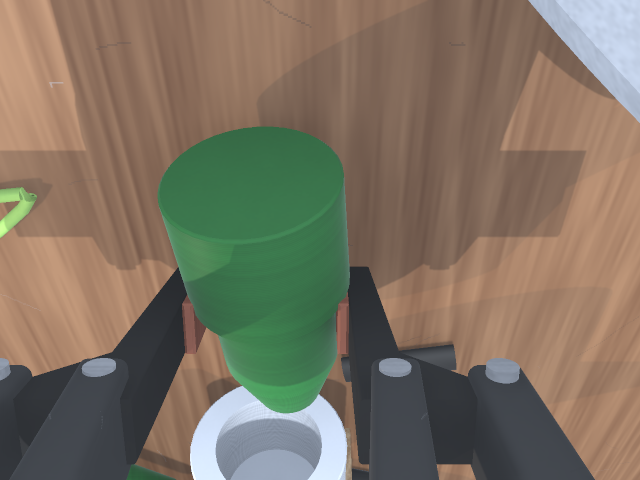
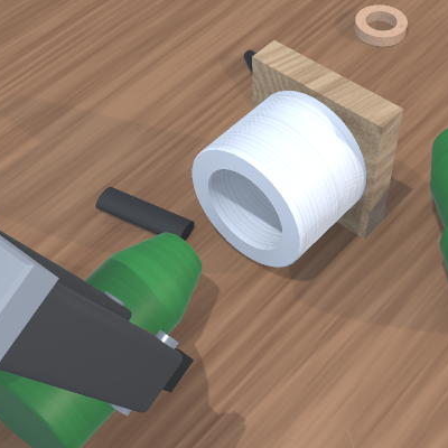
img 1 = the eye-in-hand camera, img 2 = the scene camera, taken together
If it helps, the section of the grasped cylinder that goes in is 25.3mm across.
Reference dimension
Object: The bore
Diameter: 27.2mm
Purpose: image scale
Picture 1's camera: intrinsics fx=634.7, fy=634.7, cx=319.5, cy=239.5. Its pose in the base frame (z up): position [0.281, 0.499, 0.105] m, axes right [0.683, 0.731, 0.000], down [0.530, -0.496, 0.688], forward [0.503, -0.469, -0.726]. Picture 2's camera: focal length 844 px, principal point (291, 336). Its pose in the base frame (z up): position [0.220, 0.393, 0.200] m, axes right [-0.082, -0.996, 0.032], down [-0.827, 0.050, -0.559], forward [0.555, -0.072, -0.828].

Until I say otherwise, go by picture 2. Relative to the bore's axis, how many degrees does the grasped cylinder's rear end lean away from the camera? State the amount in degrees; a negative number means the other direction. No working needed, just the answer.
-2.2
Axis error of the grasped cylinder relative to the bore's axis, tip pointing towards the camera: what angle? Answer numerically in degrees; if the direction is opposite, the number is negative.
-2.2
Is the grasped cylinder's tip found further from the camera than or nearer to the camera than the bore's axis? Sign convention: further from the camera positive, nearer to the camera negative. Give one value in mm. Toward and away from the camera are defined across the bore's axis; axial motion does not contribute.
+6.5
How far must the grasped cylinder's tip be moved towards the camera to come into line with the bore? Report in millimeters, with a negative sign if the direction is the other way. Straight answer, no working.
+6.5
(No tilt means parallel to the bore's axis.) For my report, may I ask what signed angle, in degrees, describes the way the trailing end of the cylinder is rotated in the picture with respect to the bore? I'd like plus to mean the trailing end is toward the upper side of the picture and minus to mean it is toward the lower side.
-3.5°
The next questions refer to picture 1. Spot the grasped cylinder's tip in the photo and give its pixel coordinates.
(288, 385)
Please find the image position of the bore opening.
(268, 445)
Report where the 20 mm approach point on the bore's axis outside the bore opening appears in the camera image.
(264, 402)
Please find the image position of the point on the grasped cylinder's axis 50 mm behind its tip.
(260, 231)
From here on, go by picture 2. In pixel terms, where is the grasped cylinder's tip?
(180, 254)
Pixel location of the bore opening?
(244, 210)
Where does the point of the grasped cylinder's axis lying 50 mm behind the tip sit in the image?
(53, 381)
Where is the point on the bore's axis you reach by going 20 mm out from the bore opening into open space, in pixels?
(196, 253)
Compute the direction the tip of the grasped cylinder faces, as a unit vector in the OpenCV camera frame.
[0.56, -0.68, 0.48]
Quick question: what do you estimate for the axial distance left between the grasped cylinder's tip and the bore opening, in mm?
20.8 mm
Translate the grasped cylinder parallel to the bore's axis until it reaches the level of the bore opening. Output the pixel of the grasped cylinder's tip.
(229, 211)
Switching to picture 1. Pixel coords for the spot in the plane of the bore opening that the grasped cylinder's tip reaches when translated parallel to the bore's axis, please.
(291, 430)
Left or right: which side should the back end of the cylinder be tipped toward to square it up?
Right
